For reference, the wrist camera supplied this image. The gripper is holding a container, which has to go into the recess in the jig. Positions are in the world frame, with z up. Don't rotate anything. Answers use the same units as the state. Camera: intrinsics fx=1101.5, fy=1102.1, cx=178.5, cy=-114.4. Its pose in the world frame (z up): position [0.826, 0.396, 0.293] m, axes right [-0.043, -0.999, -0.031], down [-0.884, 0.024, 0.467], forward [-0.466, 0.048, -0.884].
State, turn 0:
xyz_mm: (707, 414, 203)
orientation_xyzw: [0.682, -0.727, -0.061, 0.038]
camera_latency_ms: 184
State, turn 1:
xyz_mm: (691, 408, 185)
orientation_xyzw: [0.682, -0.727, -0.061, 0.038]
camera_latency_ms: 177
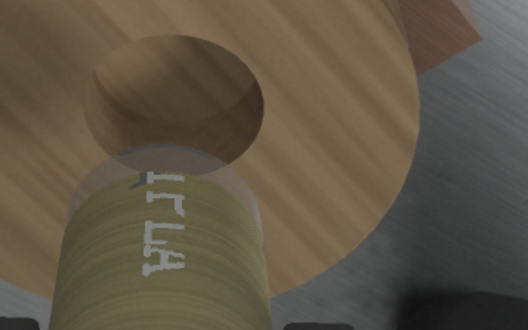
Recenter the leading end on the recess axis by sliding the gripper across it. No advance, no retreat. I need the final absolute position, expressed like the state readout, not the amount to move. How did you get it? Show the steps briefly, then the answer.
Now at (691, 408, 185)
Move by (5, -1, 0)
x: 691 + 5 = 696
y: 408 - 1 = 407
z: 185 + 0 = 185
=> (696, 407, 185)

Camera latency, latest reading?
177 ms
